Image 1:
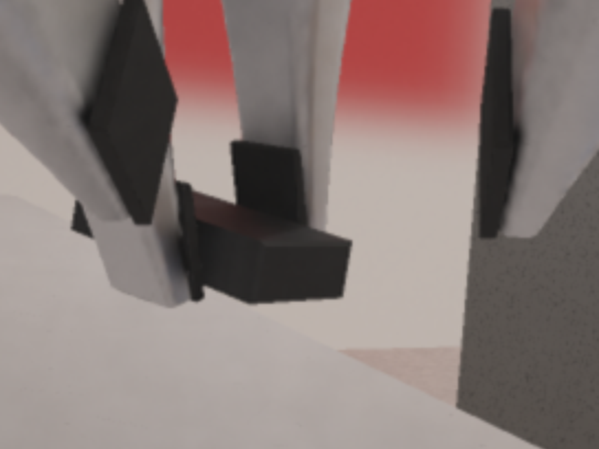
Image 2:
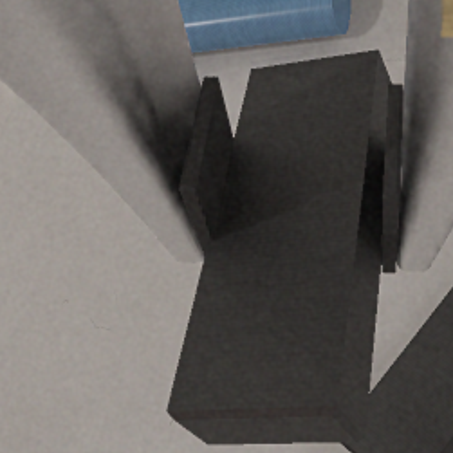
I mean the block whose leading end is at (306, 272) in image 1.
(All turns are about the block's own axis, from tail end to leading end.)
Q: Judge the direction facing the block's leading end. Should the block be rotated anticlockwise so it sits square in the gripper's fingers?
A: yes
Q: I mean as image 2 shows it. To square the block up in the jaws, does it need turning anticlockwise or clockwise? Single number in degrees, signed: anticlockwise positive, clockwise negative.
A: -17
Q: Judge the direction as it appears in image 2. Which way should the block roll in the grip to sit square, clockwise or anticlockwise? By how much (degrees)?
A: clockwise, 17°
